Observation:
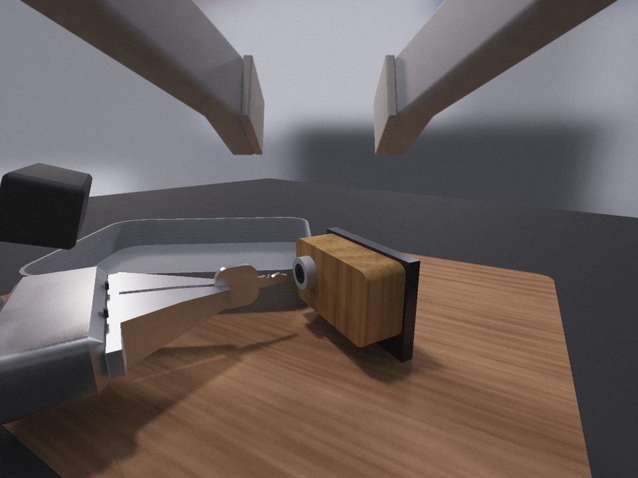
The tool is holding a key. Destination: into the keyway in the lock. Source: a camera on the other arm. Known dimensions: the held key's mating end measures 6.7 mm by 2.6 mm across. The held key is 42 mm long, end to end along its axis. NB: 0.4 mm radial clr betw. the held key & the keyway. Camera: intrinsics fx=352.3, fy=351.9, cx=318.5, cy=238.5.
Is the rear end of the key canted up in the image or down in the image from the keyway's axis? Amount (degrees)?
0°

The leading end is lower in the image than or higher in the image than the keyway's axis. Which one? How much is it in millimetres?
Higher, 0.2 mm

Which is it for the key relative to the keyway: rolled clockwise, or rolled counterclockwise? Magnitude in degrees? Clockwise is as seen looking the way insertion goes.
Can't tell exactly from this view: somewhere between 26° clockwise and 16° counterclockwise. A closer look or another angle would help.
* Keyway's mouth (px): (299, 273)
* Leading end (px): (286, 276)
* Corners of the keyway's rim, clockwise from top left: (298, 267), (300, 268), (300, 280), (298, 278)
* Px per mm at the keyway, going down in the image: 1.6
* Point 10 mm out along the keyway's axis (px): (284, 276)
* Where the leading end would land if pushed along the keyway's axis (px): (299, 273)
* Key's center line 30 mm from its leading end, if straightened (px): (237, 285)
